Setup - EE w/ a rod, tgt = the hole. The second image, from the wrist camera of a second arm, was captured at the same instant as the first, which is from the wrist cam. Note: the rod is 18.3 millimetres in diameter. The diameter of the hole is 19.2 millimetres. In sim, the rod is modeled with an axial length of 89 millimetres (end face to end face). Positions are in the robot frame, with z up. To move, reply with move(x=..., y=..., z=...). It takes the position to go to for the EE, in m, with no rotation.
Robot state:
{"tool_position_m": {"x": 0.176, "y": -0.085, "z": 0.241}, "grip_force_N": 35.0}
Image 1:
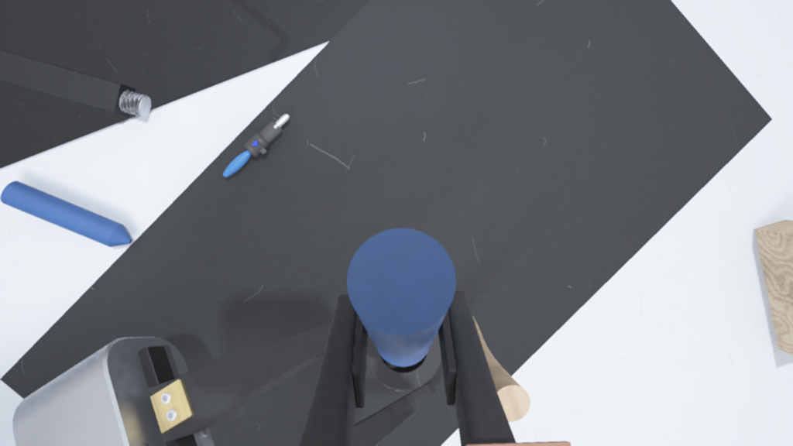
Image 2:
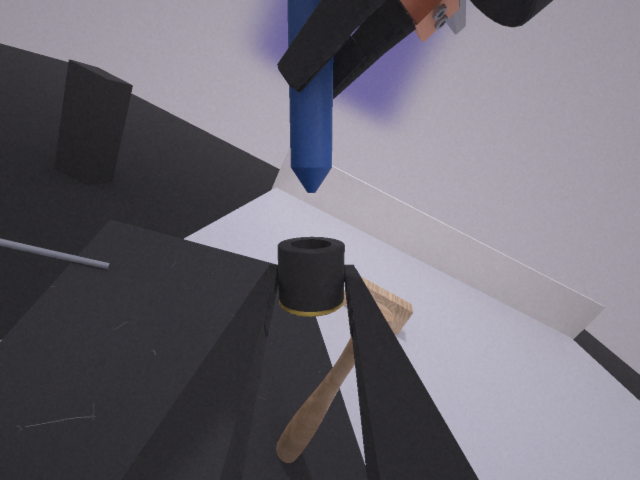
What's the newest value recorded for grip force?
35.0 N
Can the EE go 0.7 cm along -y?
move(x=0.176, y=-0.092, z=0.241)
